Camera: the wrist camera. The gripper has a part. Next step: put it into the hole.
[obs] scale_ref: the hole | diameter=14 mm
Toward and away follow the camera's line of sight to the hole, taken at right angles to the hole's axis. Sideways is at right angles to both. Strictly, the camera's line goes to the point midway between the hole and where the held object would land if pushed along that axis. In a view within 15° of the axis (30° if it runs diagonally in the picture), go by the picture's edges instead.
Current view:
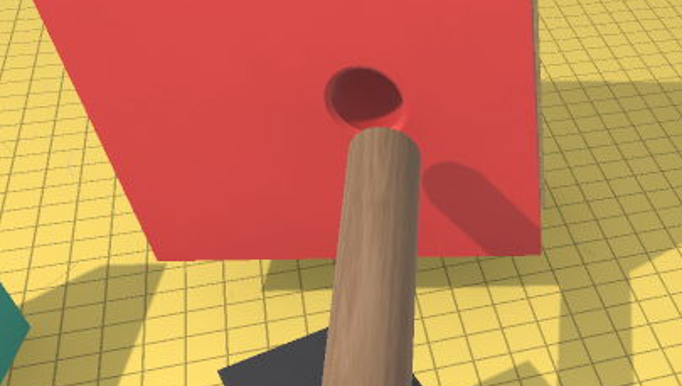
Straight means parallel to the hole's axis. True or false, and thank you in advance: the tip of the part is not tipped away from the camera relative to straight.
True
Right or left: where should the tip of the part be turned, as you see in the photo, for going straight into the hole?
right
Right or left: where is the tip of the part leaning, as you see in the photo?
left
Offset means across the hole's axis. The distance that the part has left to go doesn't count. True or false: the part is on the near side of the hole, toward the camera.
False
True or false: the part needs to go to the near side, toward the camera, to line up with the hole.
True
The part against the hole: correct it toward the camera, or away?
toward the camera
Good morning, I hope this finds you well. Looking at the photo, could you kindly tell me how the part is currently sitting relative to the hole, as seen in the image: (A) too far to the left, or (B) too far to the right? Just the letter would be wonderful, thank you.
B
